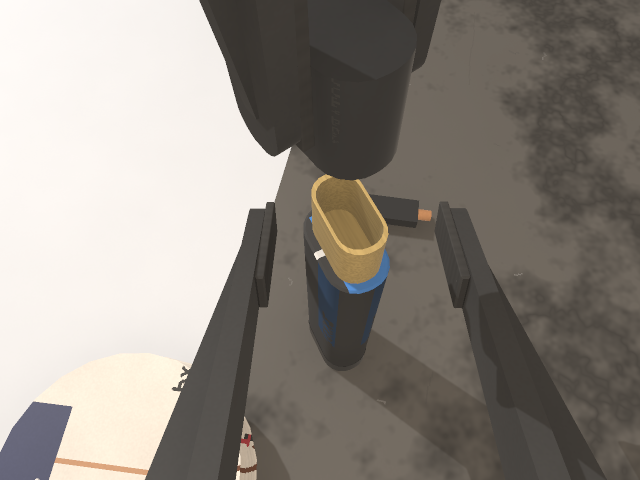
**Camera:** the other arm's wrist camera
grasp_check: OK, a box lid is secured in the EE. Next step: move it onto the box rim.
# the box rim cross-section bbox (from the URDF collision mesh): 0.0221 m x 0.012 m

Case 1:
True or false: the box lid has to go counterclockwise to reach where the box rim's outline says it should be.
False.
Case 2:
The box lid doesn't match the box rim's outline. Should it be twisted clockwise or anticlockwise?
clockwise
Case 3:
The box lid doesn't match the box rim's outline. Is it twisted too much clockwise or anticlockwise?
anticlockwise
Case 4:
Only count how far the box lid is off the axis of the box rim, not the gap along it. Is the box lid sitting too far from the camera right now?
Yes
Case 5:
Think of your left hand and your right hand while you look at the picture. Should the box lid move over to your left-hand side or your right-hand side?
It should move over to the right-hand side.
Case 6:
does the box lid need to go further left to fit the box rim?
no
